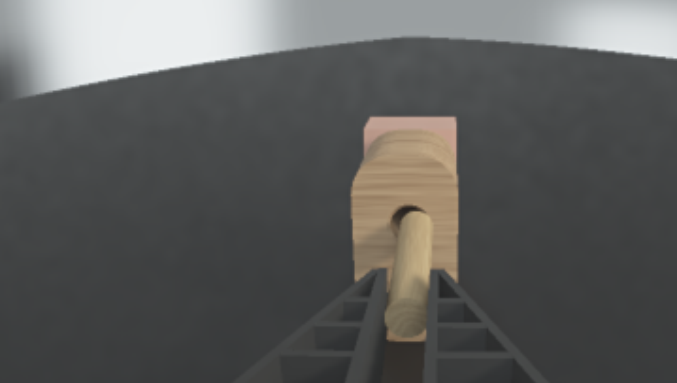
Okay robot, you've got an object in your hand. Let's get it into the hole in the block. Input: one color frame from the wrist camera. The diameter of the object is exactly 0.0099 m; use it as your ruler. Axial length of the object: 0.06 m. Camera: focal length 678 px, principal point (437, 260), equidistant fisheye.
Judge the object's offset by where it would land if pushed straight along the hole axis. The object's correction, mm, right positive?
-2.4 mm
